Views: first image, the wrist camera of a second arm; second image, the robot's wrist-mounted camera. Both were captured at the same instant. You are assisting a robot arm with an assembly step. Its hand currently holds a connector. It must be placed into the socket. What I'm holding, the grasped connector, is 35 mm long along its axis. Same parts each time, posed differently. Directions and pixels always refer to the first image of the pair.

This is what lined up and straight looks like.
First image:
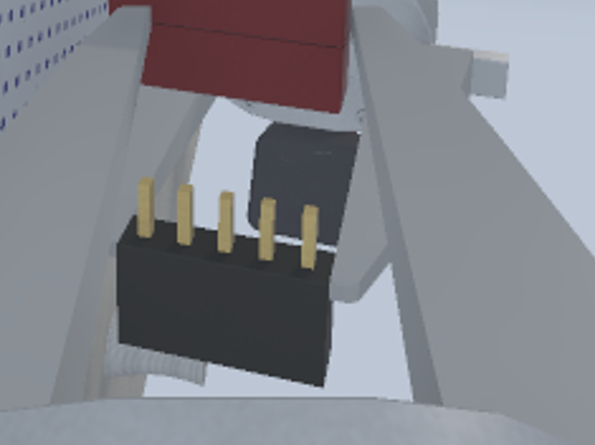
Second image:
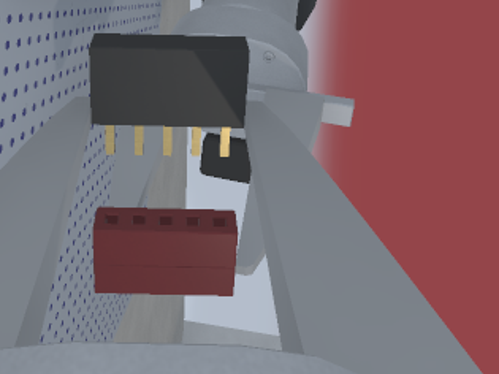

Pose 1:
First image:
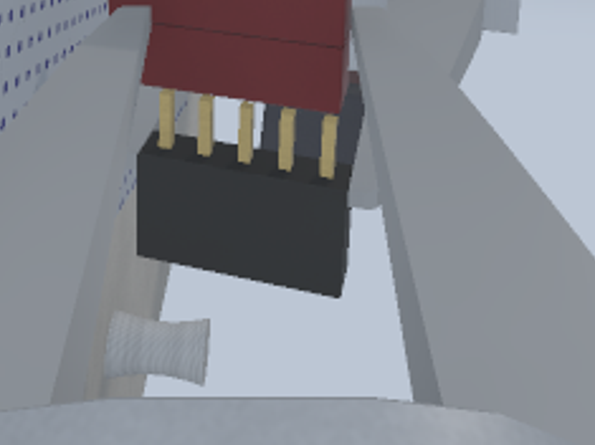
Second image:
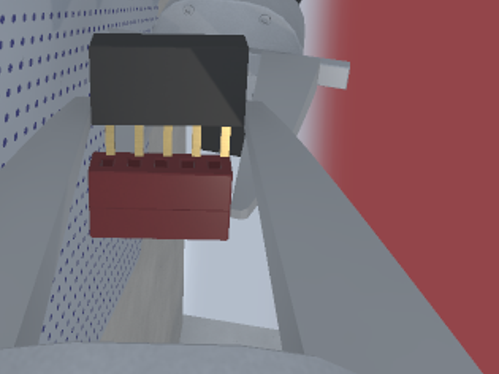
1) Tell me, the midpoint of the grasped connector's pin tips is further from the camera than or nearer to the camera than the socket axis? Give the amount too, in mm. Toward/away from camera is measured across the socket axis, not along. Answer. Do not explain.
6 mm further
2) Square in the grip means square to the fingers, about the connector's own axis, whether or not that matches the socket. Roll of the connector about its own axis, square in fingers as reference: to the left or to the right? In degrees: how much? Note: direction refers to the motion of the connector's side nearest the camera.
1 degree left
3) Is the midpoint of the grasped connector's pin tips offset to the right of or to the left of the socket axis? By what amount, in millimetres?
4 mm right
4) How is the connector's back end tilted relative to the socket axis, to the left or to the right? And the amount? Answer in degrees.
1 degree left

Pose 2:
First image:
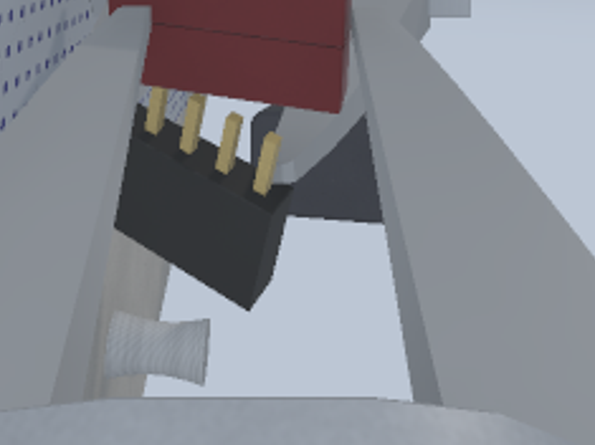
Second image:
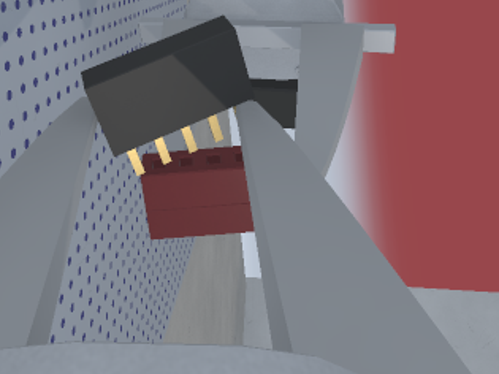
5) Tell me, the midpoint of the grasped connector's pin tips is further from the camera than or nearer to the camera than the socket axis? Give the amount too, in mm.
1 mm further
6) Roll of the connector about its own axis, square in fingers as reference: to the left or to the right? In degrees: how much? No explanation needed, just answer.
16 degrees left
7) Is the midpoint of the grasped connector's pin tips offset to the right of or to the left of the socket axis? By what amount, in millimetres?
6 mm left
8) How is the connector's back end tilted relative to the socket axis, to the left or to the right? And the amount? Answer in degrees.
9 degrees left

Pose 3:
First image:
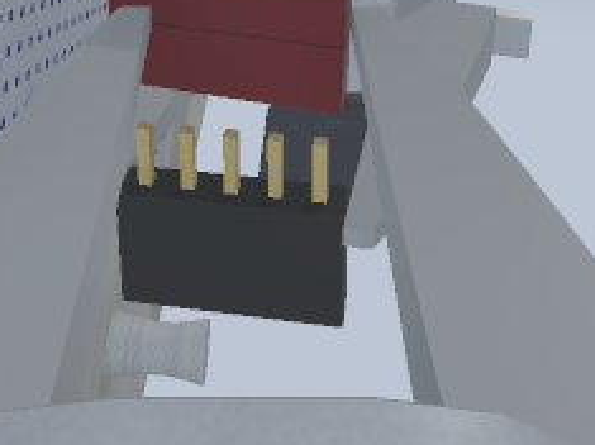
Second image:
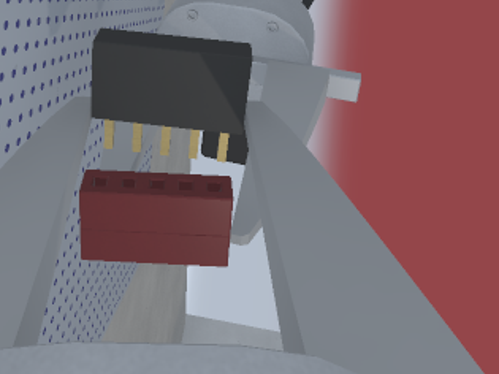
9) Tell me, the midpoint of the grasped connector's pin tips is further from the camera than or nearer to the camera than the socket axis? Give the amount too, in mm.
5 mm nearer
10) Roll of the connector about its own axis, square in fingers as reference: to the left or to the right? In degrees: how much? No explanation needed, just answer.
5 degrees right
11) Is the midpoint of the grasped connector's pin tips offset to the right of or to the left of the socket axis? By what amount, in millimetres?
1 mm right
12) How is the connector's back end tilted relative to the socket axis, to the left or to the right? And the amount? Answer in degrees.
2 degrees right

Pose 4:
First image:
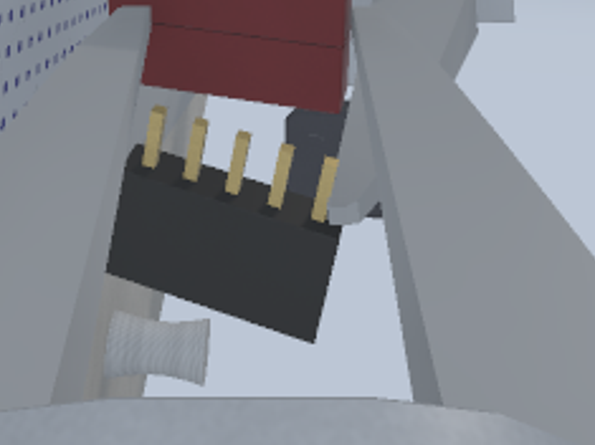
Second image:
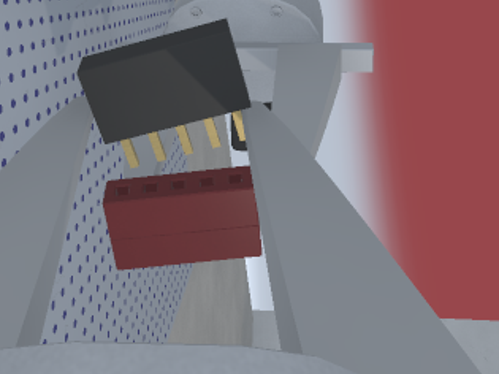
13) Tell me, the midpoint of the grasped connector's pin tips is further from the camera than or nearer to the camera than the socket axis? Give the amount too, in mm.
5 mm nearer
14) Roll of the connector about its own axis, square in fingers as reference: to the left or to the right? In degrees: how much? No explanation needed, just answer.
0 degrees
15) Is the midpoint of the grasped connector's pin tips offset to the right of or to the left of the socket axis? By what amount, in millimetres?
3 mm right
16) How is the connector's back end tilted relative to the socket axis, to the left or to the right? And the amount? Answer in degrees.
9 degrees left
